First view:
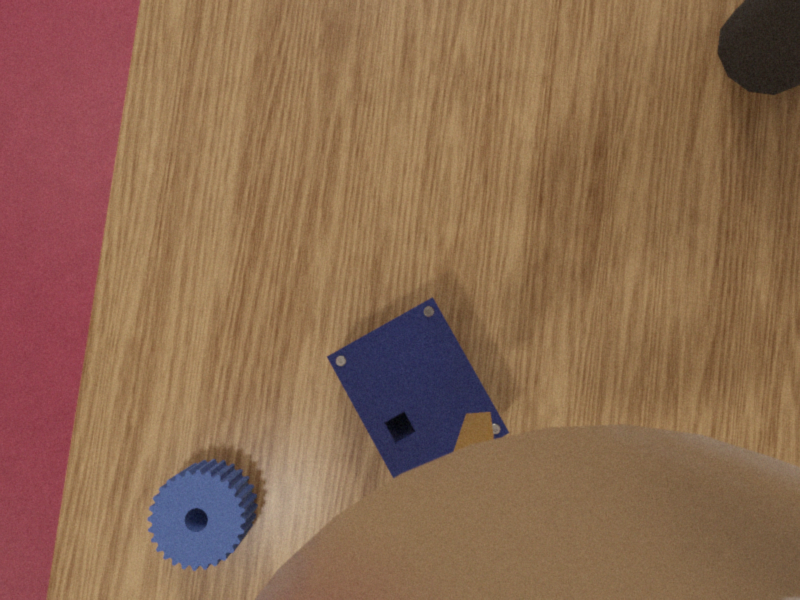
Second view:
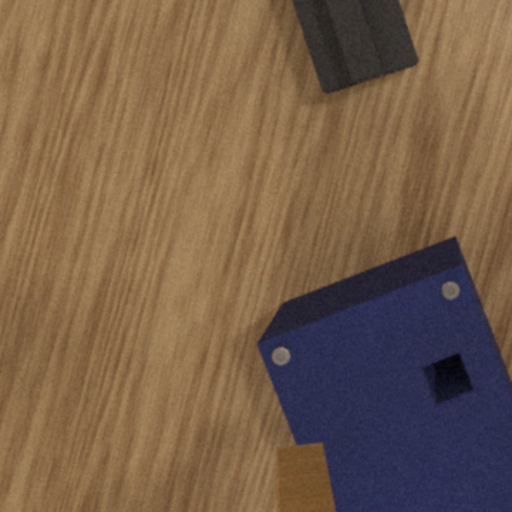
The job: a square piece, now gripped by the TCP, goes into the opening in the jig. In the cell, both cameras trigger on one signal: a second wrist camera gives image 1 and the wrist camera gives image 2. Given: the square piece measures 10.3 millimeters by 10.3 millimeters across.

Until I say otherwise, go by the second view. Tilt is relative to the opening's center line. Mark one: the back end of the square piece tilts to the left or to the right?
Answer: right
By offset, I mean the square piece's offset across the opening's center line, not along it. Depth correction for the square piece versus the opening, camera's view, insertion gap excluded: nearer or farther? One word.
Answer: nearer
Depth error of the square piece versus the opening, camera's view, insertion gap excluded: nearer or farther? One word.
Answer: farther
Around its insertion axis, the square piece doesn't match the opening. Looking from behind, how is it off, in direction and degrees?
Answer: Clockwise by 22°
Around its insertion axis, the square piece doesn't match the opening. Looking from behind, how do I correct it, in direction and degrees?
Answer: Counter-clockwise by 22°
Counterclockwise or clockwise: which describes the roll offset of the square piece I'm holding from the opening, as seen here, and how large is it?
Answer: Clockwise, 22°.
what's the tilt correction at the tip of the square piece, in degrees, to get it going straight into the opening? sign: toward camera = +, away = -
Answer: +6°
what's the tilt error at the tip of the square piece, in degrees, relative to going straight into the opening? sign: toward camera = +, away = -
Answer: -6°
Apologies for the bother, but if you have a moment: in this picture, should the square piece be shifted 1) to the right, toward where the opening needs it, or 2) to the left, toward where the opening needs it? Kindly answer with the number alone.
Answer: 1
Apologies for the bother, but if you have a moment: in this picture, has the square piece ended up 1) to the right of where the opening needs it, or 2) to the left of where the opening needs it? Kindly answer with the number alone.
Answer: 2
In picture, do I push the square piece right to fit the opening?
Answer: Yes
